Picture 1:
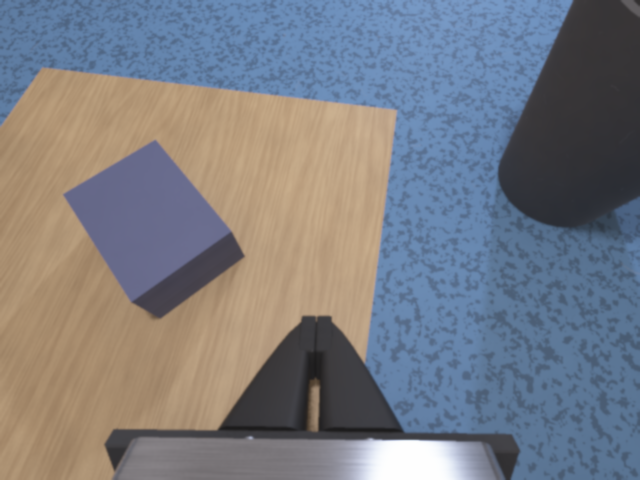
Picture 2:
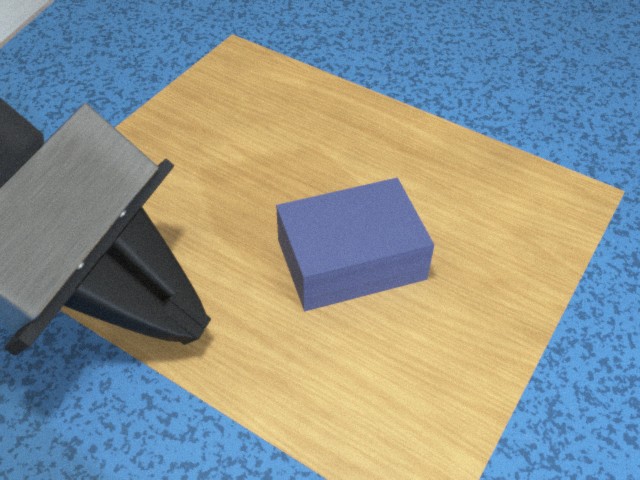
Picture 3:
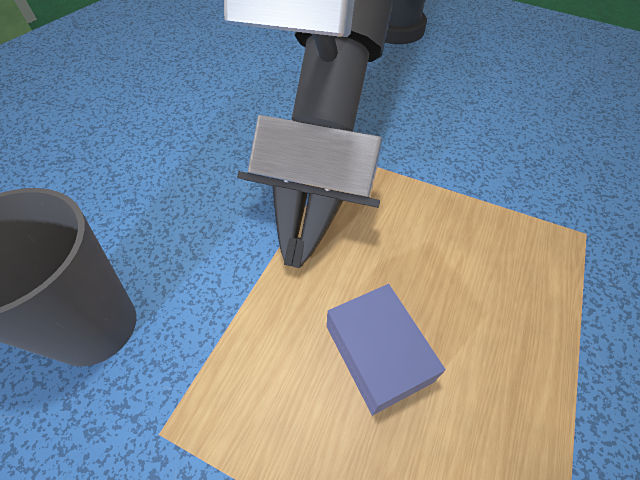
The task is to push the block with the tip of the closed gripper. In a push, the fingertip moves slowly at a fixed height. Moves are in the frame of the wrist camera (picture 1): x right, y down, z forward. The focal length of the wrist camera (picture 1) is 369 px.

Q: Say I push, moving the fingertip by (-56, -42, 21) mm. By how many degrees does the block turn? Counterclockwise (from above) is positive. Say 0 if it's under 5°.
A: 10
